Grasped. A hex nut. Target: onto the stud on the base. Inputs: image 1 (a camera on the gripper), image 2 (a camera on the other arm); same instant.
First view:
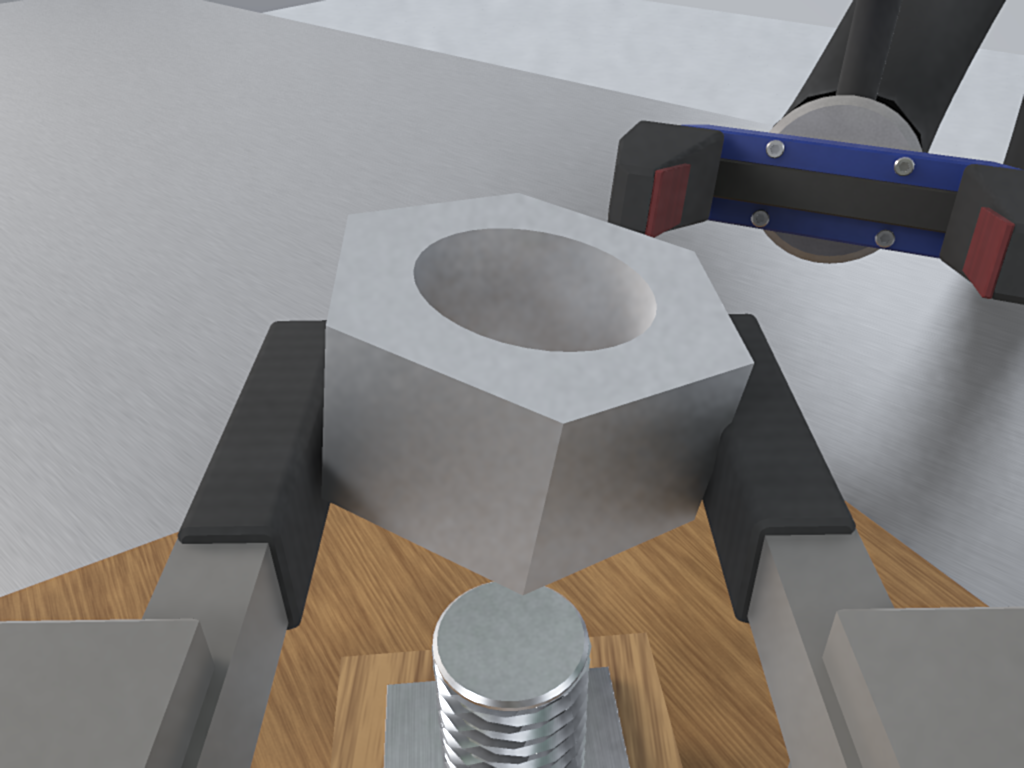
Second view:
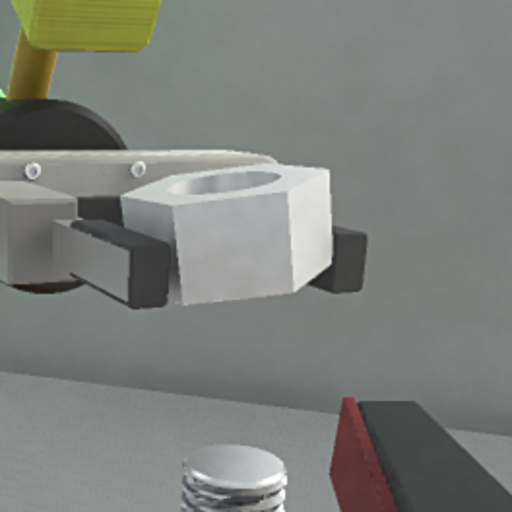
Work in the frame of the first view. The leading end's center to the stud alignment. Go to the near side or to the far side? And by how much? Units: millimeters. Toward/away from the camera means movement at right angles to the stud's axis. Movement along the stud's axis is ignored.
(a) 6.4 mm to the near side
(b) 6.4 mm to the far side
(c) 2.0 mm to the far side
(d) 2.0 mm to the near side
b
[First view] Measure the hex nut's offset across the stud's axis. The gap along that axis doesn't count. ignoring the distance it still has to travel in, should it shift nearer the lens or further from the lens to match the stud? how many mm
further from the lens, 6.4 mm
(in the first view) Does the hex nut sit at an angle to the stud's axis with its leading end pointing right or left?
left
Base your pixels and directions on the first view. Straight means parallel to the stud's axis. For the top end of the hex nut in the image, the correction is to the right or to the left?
left
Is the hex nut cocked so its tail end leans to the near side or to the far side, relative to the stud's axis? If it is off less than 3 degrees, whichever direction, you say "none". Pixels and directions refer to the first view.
none
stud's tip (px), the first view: (510, 636)
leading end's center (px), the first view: (506, 441)
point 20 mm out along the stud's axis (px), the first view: (508, 539)
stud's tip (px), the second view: (235, 462)
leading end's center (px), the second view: (231, 275)
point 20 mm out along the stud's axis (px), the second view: (240, 378)
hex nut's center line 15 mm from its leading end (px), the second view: (225, 207)
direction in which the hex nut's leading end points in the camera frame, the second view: [0.13, 0.93, 0.35]
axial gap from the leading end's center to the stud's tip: 41.9 mm
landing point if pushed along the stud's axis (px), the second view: (220, 452)
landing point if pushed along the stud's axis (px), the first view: (511, 673)
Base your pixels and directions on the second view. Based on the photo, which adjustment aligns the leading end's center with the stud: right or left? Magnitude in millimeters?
3.4 mm right
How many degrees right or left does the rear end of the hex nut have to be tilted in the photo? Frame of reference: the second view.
8.2° right.
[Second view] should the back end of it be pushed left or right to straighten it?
right
